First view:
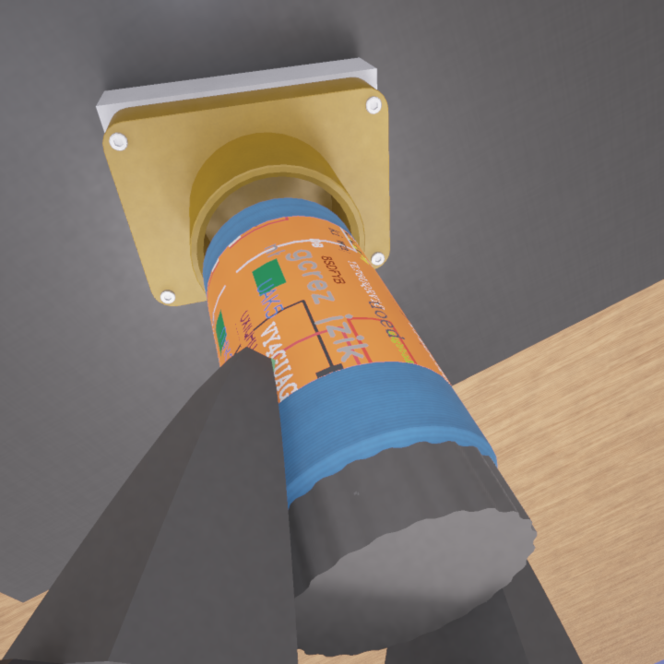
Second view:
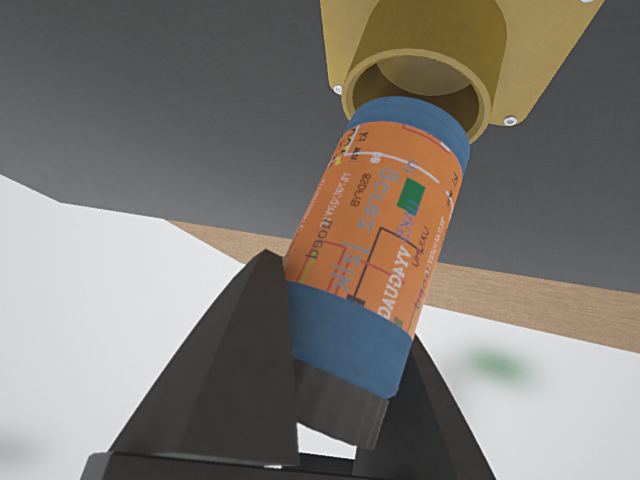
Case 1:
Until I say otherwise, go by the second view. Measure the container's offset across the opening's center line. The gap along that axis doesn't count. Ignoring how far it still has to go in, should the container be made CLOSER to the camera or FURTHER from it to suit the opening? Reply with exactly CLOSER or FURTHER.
CLOSER

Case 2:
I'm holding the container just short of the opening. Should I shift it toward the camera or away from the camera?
I should shift it toward the camera.

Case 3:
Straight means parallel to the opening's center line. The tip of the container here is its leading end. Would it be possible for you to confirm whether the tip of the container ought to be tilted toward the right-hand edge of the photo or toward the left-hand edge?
It ought to be tilted toward the left-hand edge.

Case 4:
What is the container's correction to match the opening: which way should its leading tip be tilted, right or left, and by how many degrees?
Left, 4 degrees

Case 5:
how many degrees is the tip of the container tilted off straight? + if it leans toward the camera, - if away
-4°

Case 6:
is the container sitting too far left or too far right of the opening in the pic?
too far right

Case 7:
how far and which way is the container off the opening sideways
1.7 mm right

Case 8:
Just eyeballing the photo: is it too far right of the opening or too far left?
It's too far right.
